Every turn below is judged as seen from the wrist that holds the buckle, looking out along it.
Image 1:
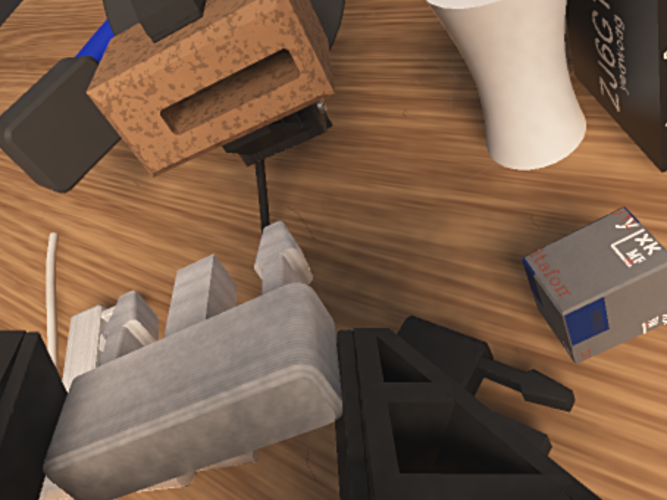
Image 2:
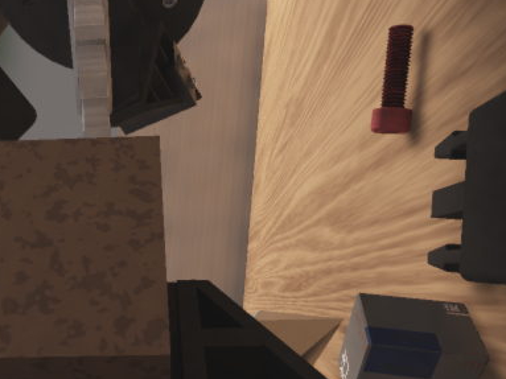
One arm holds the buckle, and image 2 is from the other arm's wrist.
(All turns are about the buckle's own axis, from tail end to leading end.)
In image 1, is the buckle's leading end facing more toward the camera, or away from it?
away
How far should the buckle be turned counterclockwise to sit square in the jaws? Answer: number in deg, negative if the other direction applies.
-28
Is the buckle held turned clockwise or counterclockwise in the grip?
counterclockwise
